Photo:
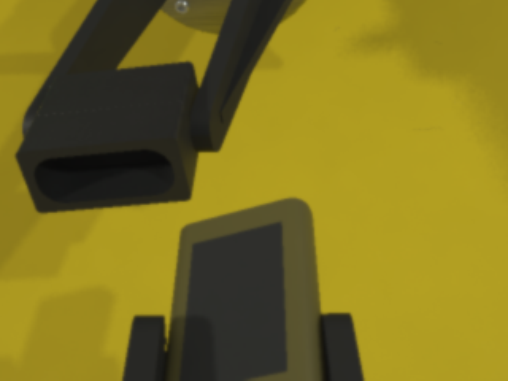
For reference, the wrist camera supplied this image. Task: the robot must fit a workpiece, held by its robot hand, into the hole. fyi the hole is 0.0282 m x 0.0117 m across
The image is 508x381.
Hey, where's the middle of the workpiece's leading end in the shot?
(245, 224)
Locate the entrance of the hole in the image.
(104, 176)
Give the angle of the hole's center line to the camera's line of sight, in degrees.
43.7
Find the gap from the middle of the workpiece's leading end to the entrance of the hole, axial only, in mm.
12
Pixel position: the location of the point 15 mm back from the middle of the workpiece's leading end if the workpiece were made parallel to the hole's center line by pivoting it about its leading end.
(240, 294)
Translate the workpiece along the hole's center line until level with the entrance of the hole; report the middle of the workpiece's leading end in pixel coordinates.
(248, 178)
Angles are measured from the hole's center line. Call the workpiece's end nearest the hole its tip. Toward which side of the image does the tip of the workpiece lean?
Left
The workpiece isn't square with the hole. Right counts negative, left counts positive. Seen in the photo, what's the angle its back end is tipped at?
-2.8°
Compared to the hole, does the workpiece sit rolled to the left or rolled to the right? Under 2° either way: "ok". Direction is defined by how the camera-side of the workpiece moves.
Left
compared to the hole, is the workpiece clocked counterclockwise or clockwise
counterclockwise
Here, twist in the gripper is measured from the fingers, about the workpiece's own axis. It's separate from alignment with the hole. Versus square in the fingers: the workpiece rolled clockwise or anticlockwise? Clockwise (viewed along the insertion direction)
Anticlockwise
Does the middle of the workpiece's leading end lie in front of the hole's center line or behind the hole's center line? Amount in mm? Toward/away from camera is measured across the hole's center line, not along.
7 mm in front
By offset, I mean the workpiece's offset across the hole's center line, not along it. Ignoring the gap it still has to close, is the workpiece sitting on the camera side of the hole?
Yes
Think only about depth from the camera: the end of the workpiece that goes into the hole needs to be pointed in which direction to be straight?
Away from the camera
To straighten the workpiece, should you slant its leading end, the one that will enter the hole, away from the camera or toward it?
away
